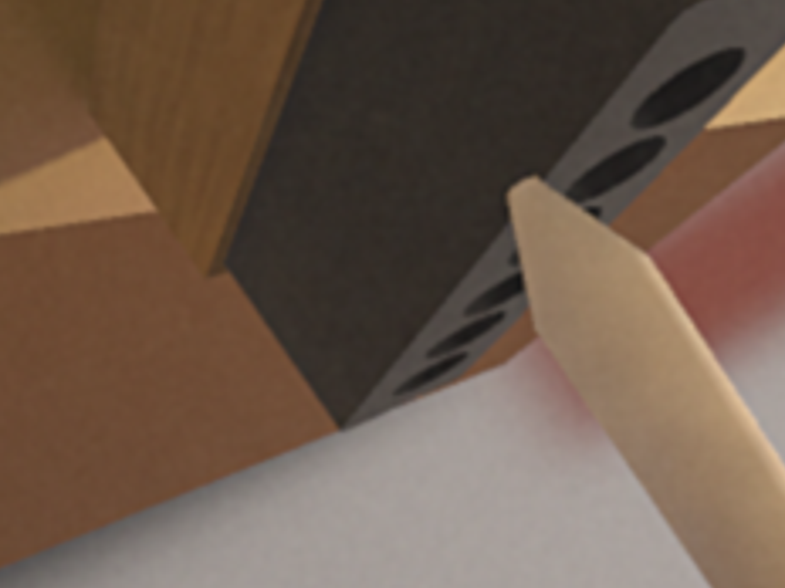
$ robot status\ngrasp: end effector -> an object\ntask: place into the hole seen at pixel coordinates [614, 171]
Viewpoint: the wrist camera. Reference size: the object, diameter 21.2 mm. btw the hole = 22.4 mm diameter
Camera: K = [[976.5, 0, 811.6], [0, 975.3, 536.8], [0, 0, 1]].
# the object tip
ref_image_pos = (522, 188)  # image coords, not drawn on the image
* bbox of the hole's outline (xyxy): [562, 135, 666, 205]
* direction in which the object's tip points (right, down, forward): [-0.54, -0.83, -0.13]
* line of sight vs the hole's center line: 76.3 degrees
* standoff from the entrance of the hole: 2 mm
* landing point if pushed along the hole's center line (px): (517, 179)
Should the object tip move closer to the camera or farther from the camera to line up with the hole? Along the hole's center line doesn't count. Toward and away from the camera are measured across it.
farther
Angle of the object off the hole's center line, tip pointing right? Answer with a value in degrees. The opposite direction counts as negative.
-1.4
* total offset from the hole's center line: 31 mm
